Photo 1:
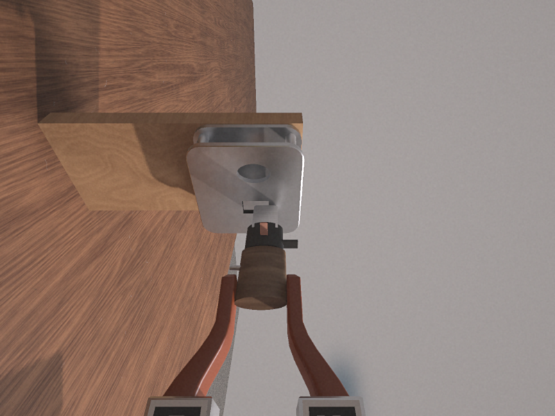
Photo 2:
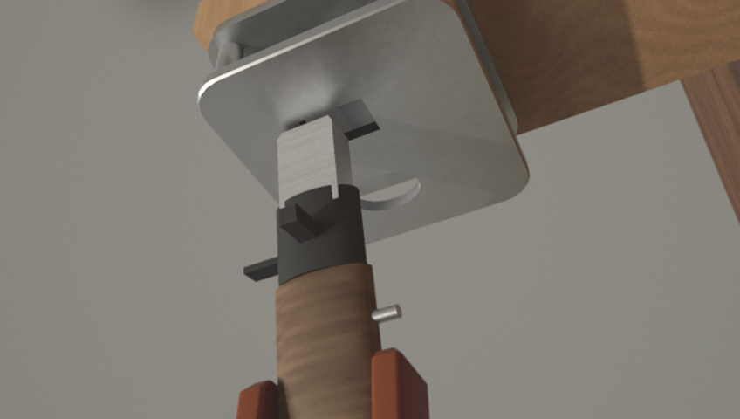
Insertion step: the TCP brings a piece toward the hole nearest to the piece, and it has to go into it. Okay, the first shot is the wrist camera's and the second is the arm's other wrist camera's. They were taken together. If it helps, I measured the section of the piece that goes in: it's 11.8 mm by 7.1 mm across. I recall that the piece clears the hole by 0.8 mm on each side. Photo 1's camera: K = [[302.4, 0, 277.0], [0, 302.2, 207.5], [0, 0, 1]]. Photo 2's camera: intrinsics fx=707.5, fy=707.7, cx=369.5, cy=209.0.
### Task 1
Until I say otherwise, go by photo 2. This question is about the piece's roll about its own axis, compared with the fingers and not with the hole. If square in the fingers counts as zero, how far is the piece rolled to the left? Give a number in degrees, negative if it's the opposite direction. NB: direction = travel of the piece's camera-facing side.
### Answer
0
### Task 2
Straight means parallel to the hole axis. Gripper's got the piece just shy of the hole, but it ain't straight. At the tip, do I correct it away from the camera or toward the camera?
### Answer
Away
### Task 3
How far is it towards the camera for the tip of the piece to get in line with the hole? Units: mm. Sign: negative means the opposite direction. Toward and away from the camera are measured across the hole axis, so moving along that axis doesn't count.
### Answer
1.4
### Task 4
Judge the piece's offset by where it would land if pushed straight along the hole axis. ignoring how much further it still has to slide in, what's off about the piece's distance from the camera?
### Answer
it's too far
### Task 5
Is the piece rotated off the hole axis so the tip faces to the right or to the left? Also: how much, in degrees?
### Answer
5° left
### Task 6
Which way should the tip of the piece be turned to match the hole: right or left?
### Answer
Right
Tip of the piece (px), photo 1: (266, 210)
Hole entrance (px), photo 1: (255, 207)
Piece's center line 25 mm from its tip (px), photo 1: (264, 241)
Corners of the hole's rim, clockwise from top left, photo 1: (241, 201), (268, 201), (269, 213), (243, 213)
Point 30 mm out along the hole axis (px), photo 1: (252, 254)
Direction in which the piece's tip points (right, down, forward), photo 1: [0.00, -0.55, 0.84]
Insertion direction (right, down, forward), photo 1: [0.00, -0.69, 0.73]
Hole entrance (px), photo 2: (339, 125)
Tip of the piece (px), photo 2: (312, 132)
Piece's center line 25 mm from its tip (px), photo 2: (320, 244)
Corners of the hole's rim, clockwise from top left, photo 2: (298, 122), (360, 98), (380, 129), (320, 151)
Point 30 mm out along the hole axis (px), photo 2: (338, 246)
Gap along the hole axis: 0.7 mm
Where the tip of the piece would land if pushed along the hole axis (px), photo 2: (312, 130)
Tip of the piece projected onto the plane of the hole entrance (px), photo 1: (266, 209)
